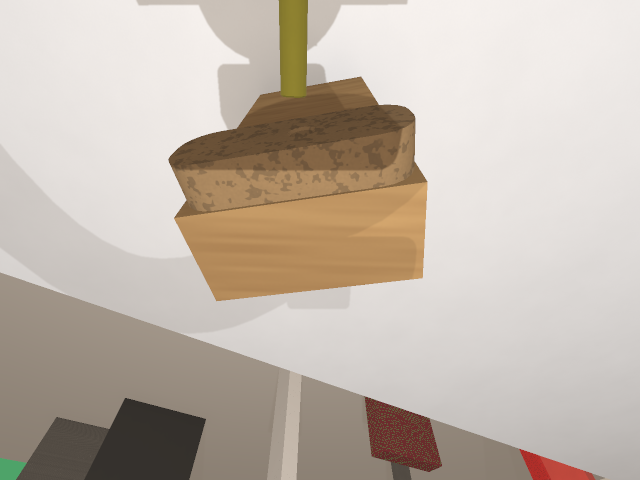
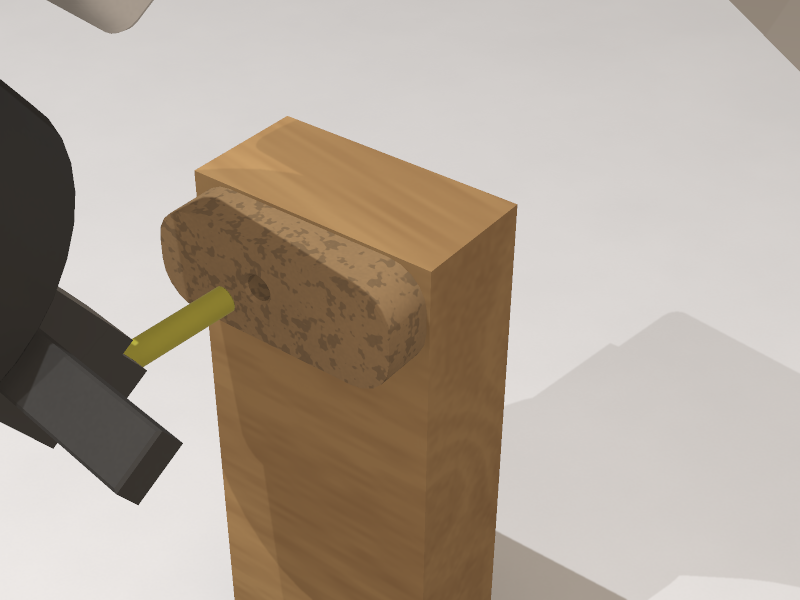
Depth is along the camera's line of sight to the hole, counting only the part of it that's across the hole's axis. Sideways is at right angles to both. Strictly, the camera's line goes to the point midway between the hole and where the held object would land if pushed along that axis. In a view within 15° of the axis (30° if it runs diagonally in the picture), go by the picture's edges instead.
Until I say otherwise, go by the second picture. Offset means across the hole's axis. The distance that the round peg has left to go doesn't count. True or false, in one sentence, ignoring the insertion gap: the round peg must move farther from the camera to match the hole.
True, it must move farther from the camera.
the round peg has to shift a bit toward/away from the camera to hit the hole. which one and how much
away, 2.0 mm
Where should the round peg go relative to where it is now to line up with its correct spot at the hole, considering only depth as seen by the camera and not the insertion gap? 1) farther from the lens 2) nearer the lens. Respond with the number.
1
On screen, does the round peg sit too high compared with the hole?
Yes
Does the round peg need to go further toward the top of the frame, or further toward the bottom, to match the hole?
Further toward the bottom
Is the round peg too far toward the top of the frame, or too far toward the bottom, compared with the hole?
Too far toward the top
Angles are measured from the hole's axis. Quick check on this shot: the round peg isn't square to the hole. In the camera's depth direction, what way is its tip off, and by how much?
Toward the camera, 13.1°
